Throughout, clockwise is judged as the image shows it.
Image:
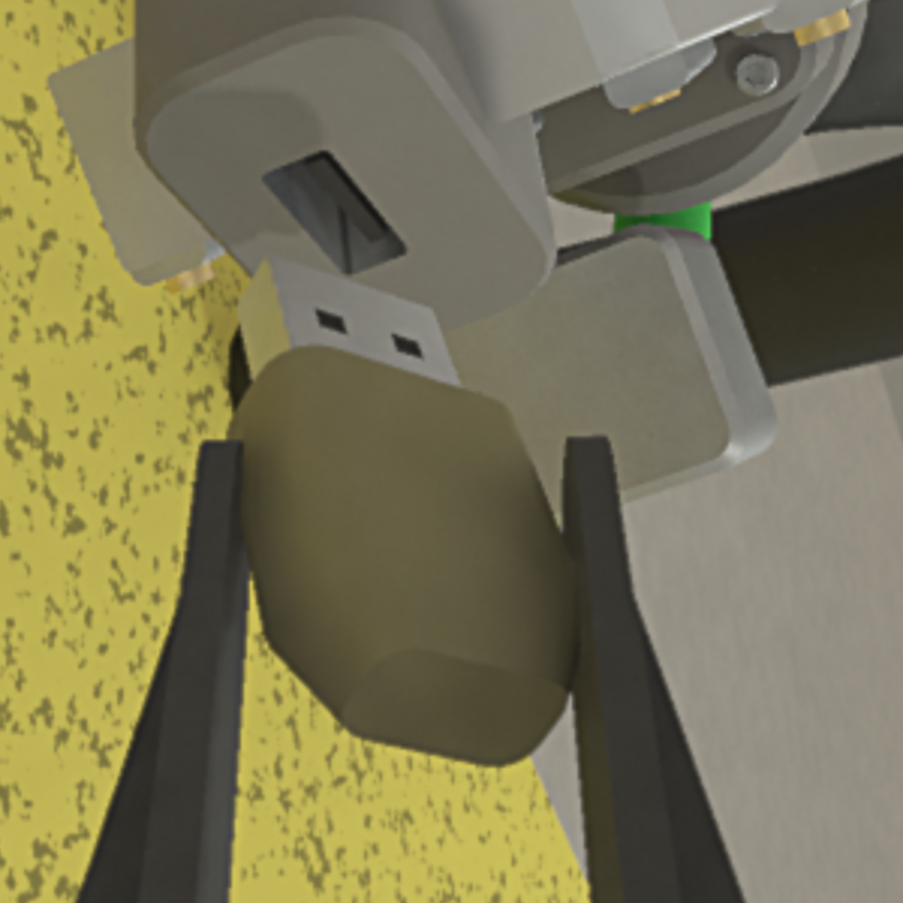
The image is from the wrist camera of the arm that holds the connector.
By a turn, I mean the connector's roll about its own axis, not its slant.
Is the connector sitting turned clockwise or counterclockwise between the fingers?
Clockwise
